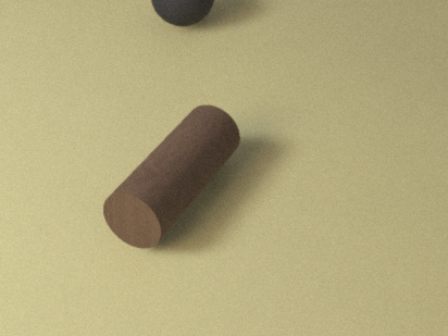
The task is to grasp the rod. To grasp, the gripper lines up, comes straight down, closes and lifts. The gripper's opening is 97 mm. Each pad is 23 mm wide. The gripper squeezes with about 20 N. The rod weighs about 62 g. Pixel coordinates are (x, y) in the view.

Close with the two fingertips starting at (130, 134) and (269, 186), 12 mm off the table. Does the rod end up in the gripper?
Yes
